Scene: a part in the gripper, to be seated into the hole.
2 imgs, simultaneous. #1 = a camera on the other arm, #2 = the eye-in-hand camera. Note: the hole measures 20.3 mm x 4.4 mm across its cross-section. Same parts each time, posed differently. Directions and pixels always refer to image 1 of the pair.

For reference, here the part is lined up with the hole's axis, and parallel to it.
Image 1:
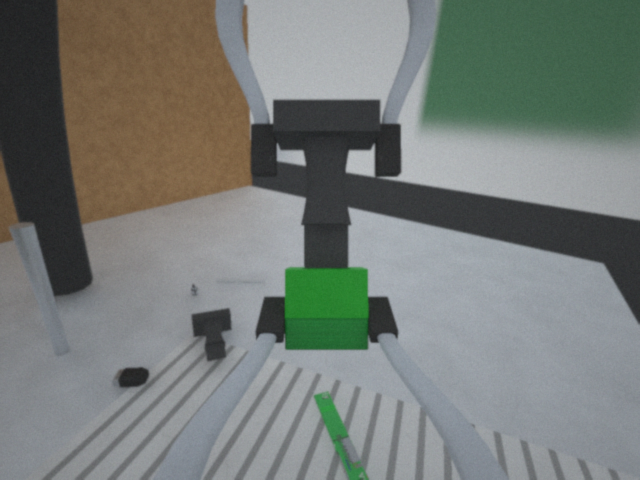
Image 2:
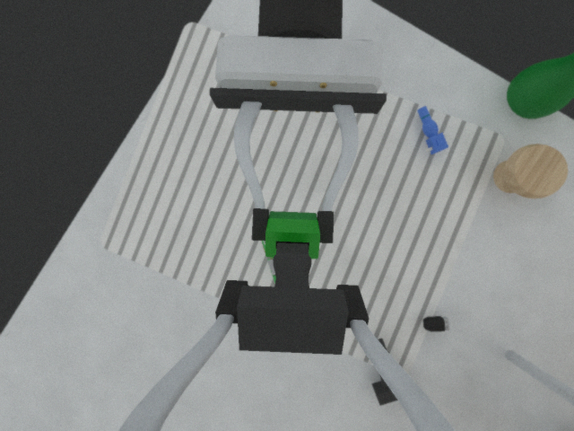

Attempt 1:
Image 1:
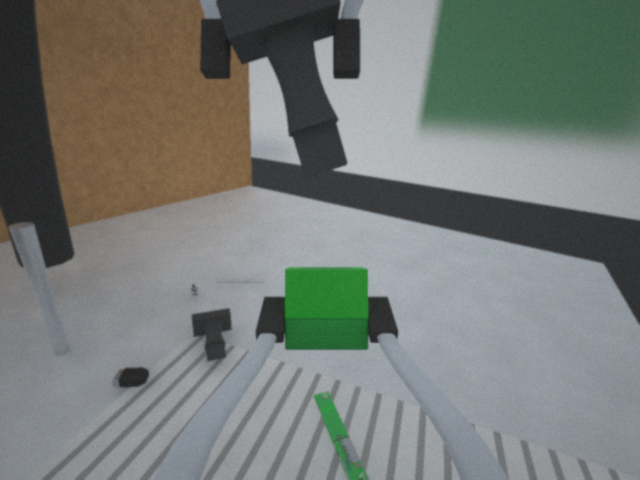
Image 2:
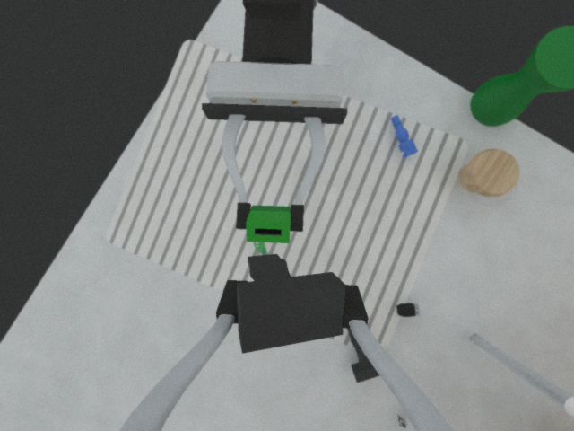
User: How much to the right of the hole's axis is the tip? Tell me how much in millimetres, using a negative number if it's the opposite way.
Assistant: +0.1

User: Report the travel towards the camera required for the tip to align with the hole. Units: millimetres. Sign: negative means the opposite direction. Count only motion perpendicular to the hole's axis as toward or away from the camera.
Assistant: -3.0

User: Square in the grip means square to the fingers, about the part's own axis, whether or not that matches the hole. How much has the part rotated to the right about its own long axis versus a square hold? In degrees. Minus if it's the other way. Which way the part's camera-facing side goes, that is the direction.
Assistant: +2

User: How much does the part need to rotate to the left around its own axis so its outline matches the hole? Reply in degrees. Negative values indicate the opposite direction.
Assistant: 0

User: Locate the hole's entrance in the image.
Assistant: [326, 268]

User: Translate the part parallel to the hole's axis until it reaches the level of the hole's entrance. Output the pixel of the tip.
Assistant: [326, 268]

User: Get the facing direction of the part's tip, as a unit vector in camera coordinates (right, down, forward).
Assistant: [0.29, 0.94, 0.15]

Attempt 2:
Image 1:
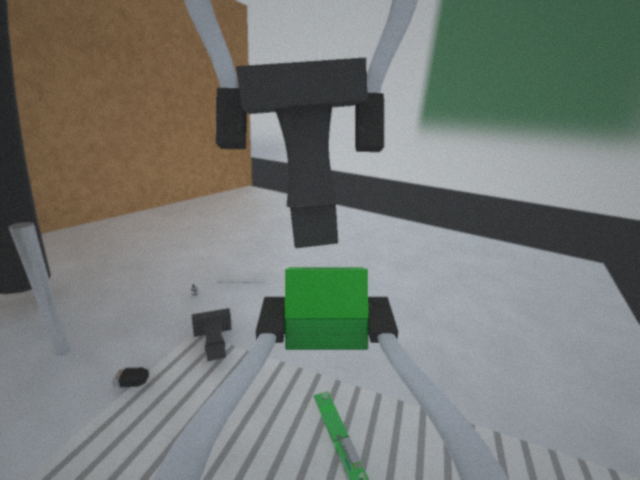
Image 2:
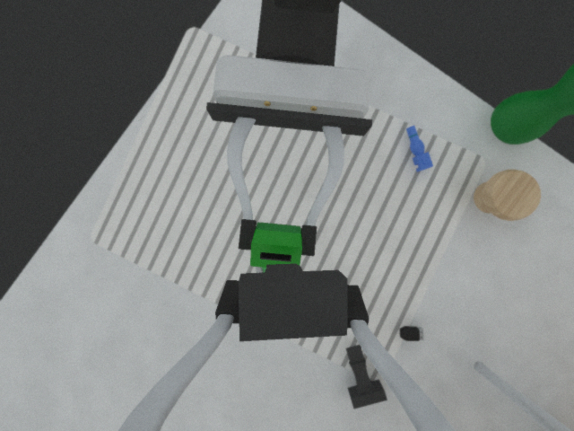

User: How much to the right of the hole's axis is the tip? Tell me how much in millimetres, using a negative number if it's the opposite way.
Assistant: -4.4

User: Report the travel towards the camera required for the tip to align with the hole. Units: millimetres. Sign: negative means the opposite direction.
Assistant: +0.3

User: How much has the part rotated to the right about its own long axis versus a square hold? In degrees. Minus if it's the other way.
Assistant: +3

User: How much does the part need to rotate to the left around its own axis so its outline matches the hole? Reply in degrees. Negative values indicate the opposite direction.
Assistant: +5

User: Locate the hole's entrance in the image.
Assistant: [326, 268]

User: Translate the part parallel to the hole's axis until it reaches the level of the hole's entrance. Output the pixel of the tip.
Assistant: [316, 268]

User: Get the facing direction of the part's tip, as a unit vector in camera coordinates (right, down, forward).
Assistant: [0.08, 0.94, 0.32]
